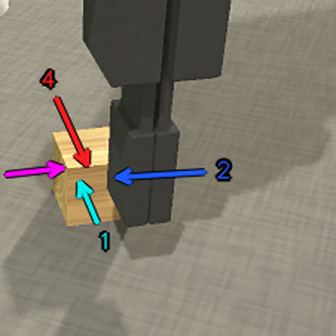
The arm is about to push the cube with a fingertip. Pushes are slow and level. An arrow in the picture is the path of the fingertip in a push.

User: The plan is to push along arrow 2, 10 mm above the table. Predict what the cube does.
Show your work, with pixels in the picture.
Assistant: The push goes from (203, 172) to (117, 177).
In the picture, it goes mostly left.
The center of mass is at (92, 175).
The push's line passes through the center of mass.
Pushing left, through the center of mass, slides it with almost no turn.
Answer: It slides along with almost no turn.
